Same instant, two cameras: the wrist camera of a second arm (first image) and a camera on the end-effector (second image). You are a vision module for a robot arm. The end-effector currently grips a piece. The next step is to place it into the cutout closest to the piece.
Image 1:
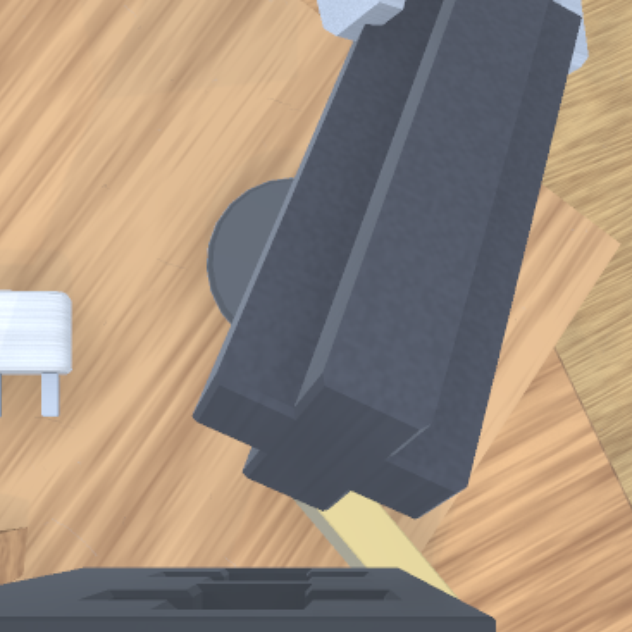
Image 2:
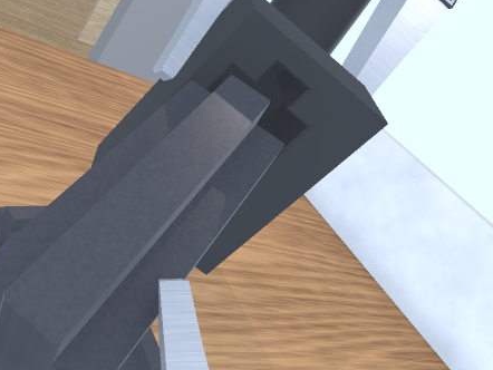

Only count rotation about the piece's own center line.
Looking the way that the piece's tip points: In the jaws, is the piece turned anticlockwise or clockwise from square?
clockwise
